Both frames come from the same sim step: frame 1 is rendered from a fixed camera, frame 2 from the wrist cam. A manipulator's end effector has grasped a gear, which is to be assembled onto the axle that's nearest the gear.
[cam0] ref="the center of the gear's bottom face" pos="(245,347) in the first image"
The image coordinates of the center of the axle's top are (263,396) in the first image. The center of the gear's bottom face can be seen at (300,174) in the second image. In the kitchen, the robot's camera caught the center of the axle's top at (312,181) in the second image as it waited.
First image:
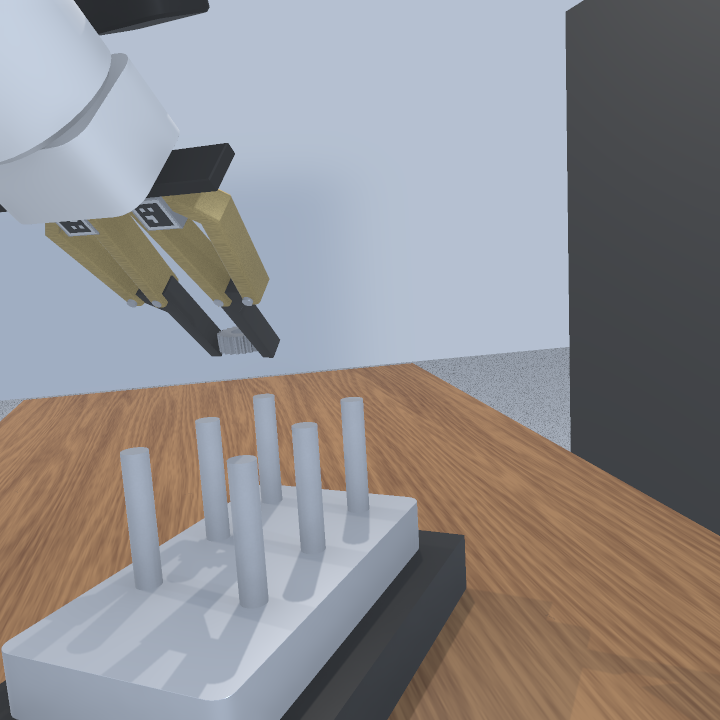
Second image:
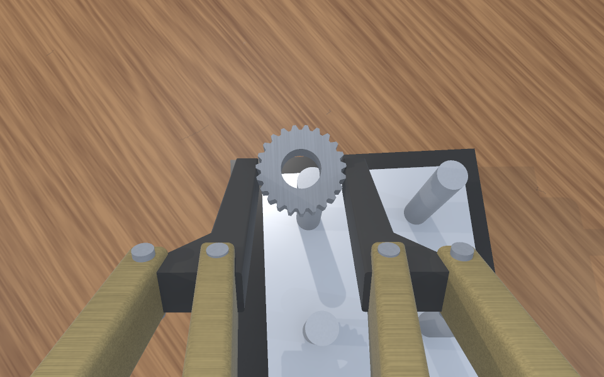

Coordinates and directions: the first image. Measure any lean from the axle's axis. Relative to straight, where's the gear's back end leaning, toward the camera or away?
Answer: It's leaning toward the camera.
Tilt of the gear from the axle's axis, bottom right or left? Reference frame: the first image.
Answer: right
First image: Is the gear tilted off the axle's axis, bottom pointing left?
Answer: no
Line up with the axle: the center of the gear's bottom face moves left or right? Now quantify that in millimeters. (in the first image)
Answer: right, 7 mm
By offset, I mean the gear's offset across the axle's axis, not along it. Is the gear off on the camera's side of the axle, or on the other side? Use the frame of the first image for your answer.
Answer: the camera's side
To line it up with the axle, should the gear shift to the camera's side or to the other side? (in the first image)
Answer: the other side
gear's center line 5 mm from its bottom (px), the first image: (243,337)
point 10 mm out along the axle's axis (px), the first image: (261,376)
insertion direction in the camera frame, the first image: [0.06, 0.98, 0.17]
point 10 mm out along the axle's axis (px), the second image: (313,172)
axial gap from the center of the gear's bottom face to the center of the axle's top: 26 mm
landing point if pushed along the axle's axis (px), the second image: (299,198)
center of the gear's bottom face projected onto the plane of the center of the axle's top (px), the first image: (249,398)
